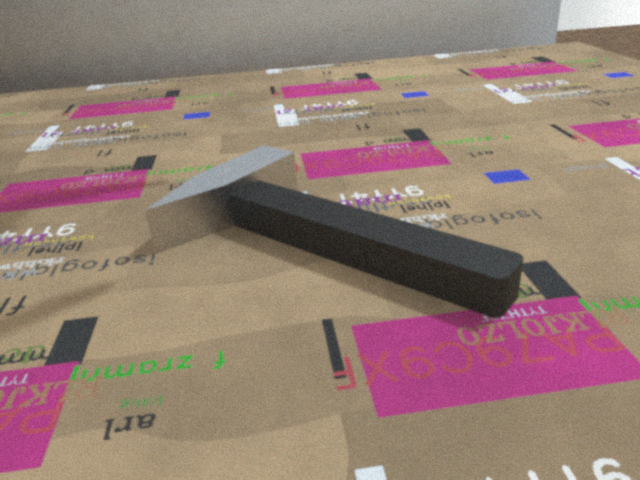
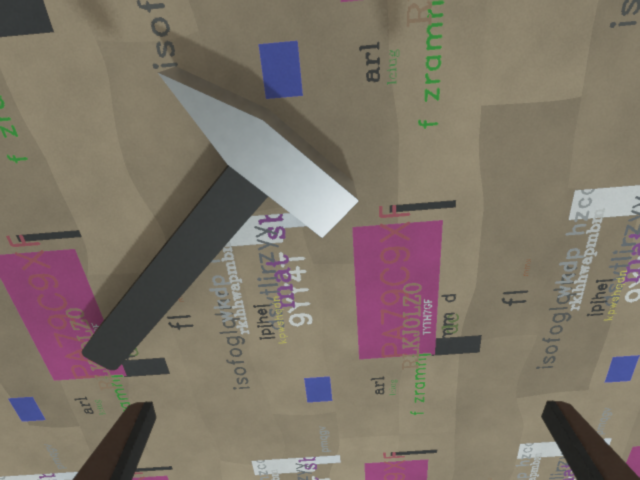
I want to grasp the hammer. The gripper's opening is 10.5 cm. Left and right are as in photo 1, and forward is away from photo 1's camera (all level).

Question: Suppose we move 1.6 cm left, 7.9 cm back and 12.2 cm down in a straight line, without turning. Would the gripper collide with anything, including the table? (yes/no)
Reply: yes
